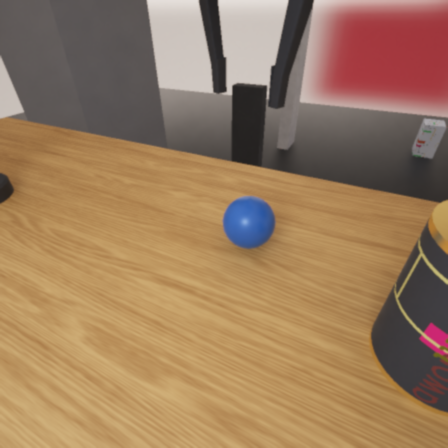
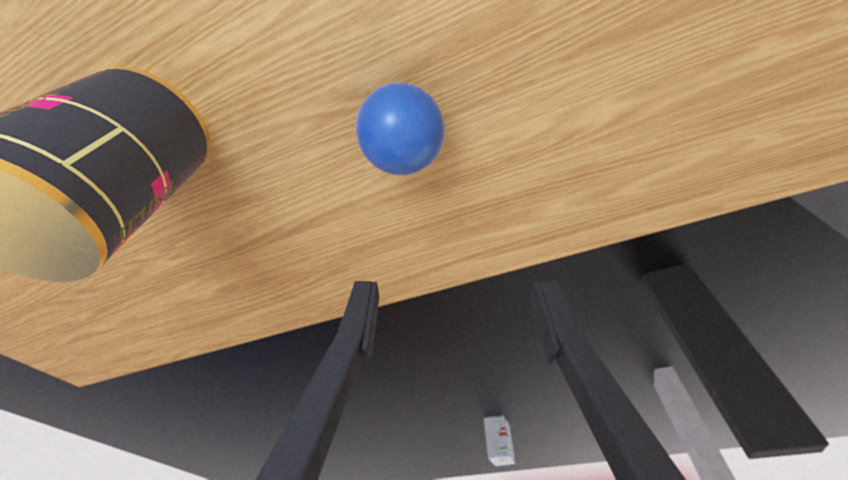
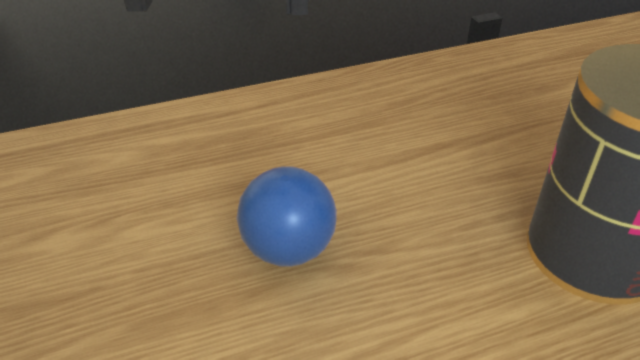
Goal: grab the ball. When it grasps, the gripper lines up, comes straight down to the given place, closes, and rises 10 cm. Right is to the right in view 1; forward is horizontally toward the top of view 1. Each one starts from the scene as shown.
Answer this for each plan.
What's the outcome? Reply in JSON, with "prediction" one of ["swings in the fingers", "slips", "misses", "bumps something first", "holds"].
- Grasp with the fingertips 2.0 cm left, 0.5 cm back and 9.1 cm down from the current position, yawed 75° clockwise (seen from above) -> {"prediction": "misses"}
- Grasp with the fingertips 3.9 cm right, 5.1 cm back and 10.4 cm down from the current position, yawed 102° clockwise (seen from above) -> {"prediction": "misses"}
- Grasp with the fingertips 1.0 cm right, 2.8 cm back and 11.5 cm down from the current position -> {"prediction": "holds"}
